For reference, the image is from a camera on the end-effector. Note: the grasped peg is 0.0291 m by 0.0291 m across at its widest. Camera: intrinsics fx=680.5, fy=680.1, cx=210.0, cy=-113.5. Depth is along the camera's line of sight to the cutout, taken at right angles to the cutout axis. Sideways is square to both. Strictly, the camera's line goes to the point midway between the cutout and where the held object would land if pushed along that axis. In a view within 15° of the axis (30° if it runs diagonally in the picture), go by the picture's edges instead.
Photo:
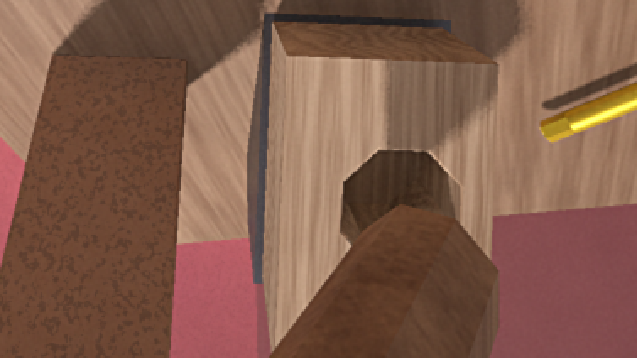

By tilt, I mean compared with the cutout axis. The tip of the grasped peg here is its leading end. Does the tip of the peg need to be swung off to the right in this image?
No.
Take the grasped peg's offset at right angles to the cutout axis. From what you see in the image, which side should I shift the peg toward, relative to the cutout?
The right
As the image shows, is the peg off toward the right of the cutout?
No
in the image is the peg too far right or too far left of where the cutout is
too far left
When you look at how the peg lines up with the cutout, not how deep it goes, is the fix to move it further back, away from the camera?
No
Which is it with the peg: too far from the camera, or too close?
Too far from the camera, 3.8 mm.
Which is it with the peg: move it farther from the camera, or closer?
Move it closer to the camera, 3.8 mm.
